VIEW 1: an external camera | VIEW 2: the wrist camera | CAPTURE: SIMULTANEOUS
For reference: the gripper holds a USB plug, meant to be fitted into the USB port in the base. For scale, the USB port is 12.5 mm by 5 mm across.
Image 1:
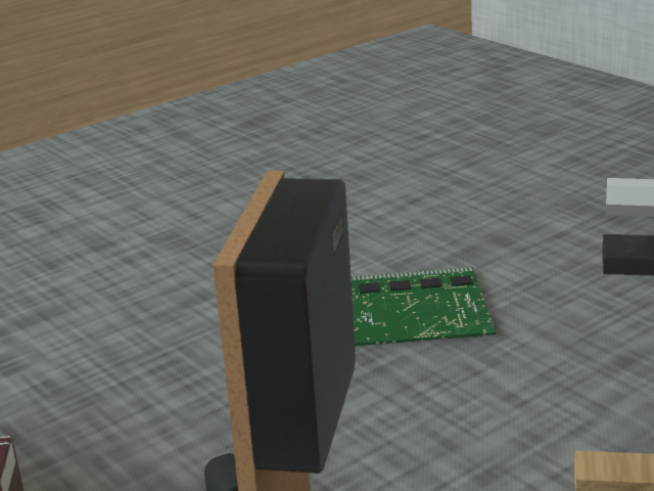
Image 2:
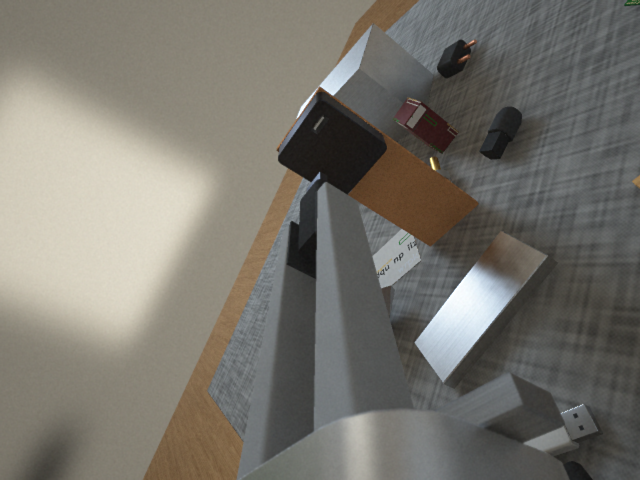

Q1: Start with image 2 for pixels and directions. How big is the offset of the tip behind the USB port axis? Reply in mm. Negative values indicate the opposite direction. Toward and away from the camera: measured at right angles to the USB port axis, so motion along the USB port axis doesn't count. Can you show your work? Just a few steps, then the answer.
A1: Image 2: tip at (316, 182), USB port at (319, 124)
Image 1: tip at (602, 253), USB port at (337, 233)
Let g be the gap along the axis, d the offset away from image 2's camera, and s the offset to the right in image 2
s ≈ -2.6 mm
In image 2 it looks 27.7 mm out along the axis: 0.37 g + 0.93 d + 0.01 s = 27.7
In image 1 it looks 60.8 mm out along the axis: 0.98 g - 0.08 d + 0.16 s = 60.8
Solving: g = 62.9 mm, d = 4.8 mm
Answer: +4.8
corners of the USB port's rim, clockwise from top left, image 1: (341, 212), (342, 231), (333, 254), (332, 235)
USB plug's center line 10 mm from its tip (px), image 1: (647, 255)
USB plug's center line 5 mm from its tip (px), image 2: (317, 187)
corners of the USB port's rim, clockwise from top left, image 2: (322, 114), (329, 118), (317, 134), (310, 130)
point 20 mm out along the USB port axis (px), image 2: (320, 137)
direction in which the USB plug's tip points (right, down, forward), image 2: [-0.01, -0.62, 0.78]
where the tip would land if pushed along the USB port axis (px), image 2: (316, 132)
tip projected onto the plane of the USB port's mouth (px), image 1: (334, 245)
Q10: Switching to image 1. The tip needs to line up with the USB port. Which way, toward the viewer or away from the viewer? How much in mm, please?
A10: 4.4 mm away
